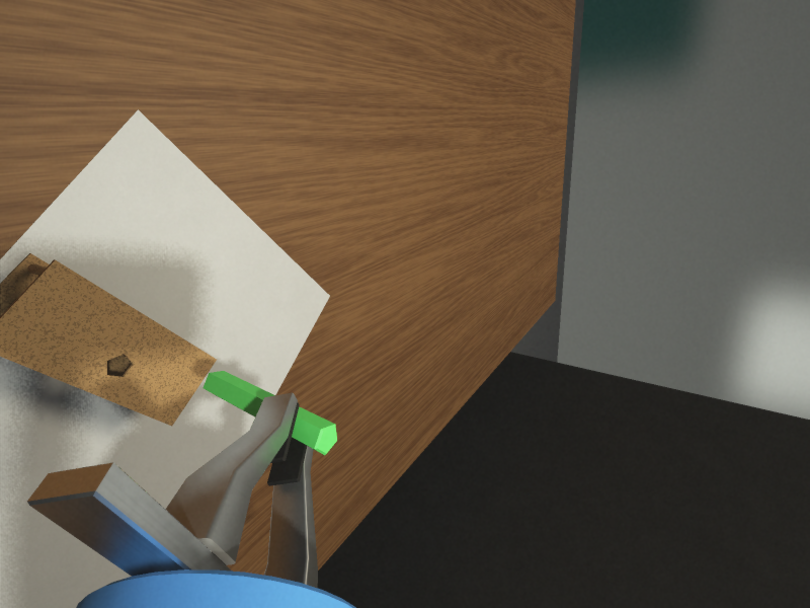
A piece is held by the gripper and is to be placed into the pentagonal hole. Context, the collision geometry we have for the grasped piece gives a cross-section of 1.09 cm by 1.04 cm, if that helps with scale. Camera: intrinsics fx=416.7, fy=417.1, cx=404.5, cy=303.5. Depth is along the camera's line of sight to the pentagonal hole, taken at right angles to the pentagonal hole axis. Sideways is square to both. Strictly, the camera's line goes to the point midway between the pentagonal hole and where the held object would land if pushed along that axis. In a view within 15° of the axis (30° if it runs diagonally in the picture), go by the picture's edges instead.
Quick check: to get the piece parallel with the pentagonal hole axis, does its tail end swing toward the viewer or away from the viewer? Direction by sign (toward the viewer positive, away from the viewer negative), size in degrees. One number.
-0.4

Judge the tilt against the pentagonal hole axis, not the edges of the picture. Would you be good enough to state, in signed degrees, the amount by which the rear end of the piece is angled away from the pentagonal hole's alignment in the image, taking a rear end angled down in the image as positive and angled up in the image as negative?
+1.8°

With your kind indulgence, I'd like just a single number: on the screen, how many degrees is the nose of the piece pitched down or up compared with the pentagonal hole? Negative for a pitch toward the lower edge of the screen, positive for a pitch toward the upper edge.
+1.8°

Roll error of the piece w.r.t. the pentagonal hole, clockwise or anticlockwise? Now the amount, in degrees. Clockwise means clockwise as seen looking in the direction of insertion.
19.6° clockwise

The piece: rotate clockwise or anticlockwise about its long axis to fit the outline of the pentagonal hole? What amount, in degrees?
19.6° anticlockwise
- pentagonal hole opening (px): [119, 366]
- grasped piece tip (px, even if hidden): [214, 381]
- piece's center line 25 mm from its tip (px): [248, 399]
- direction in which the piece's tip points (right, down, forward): [-0.81, -0.18, 0.56]
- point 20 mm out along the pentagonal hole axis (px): [137, 375]
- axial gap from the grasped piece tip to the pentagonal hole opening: 78.9 mm
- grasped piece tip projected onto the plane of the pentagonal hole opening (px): [130, 343]
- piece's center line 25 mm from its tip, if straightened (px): [250, 397]
